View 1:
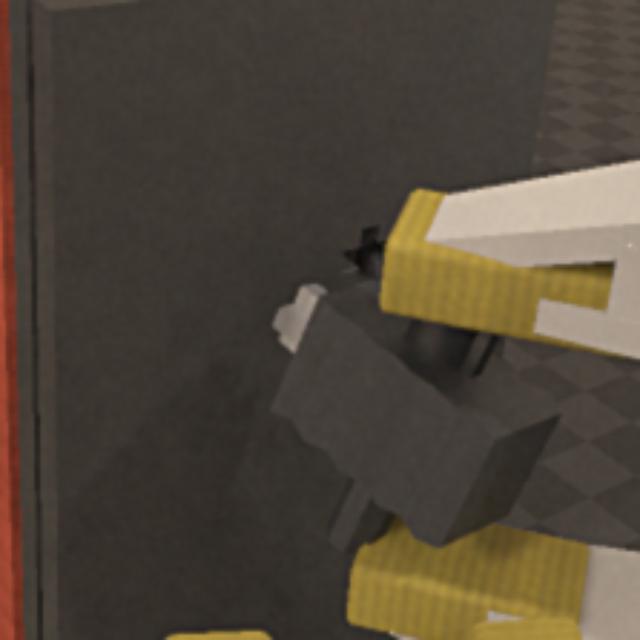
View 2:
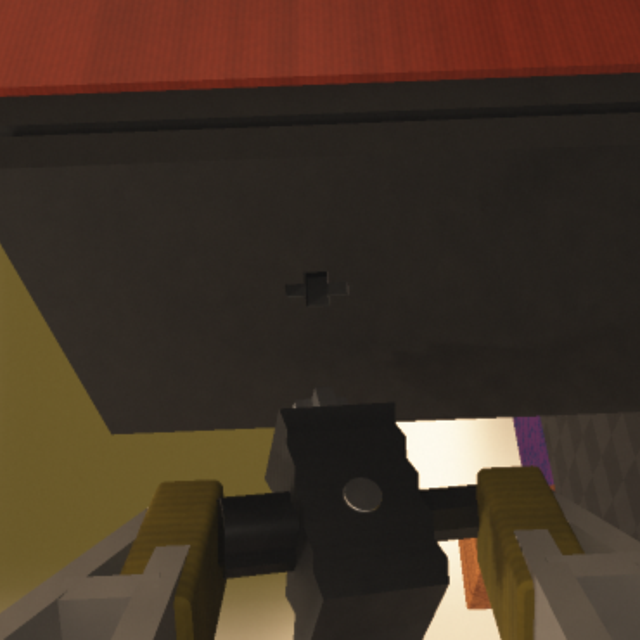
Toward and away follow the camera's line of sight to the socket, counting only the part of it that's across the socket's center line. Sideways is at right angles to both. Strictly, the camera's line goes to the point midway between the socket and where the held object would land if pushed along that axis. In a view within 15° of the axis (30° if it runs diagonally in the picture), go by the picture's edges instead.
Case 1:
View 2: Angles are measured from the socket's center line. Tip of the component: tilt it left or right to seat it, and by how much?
Right by 11°
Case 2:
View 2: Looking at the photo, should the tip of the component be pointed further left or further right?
It should be pointed further right.
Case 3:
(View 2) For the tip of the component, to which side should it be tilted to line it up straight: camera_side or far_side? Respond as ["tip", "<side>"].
["tip", "camera_side"]
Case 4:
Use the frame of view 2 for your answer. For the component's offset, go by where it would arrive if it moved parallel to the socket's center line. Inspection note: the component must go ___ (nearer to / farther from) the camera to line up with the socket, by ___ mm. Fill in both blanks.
Nearer to, 13.8 mm
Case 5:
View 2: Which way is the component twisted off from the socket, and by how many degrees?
Clockwise, 14°
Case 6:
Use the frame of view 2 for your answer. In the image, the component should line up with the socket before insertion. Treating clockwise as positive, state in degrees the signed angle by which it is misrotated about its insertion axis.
+14°
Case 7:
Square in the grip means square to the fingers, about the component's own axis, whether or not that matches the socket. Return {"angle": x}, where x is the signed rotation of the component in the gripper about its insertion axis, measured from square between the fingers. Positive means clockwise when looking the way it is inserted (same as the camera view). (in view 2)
{"angle": 12}
